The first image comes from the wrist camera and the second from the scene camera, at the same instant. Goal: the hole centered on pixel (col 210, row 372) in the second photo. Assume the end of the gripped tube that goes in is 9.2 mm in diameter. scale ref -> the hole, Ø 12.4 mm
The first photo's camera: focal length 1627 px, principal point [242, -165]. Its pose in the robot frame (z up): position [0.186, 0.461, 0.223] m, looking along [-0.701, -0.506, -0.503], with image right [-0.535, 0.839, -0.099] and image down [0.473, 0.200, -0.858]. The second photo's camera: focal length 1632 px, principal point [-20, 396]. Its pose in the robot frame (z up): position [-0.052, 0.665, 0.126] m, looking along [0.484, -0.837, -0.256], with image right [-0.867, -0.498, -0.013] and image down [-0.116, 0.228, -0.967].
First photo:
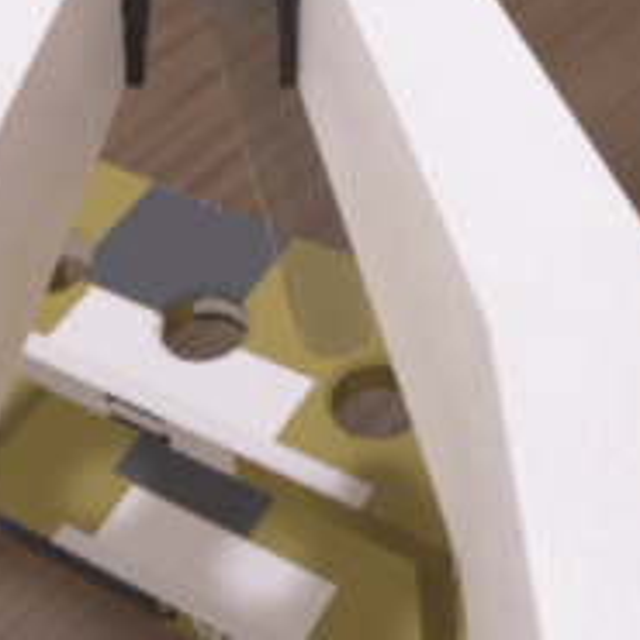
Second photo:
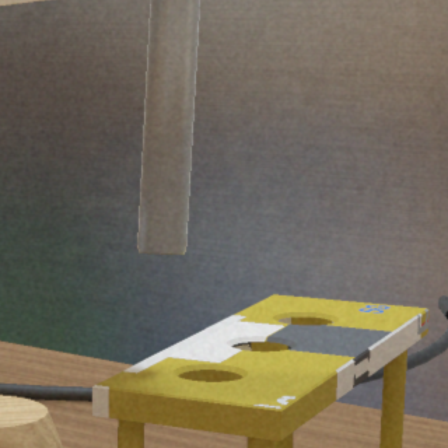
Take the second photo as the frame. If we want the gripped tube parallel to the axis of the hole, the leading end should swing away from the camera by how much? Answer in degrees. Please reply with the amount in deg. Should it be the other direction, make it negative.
8
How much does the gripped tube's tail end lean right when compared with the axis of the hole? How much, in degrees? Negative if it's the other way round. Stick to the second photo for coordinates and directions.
2
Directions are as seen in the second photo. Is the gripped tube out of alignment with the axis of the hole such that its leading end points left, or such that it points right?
left
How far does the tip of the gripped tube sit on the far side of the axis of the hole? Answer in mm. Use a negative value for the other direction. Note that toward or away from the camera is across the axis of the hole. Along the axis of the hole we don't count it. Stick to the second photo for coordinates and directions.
2
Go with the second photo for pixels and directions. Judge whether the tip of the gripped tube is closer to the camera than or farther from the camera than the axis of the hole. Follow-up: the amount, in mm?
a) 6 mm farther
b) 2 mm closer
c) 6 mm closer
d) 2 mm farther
d
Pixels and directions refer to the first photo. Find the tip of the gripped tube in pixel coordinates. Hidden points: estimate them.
[337, 332]
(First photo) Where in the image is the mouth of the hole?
[376, 396]
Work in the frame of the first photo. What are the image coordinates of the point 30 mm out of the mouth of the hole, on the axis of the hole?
[361, 229]
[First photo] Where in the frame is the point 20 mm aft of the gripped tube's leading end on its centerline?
[302, 204]
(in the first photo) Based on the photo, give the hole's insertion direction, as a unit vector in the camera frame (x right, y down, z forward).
[0.10, 0.86, 0.50]
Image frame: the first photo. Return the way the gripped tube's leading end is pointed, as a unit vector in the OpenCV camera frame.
[0.23, 0.87, 0.44]
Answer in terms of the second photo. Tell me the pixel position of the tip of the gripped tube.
[161, 253]
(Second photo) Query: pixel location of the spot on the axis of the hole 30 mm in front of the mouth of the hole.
[214, 216]
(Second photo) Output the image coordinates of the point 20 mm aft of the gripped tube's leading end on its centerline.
[167, 147]
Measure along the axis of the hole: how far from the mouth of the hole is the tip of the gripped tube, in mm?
22 mm
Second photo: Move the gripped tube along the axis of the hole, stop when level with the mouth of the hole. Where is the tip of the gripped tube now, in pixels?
[159, 369]
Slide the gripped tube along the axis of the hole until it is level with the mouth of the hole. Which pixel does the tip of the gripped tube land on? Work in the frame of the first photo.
[350, 456]
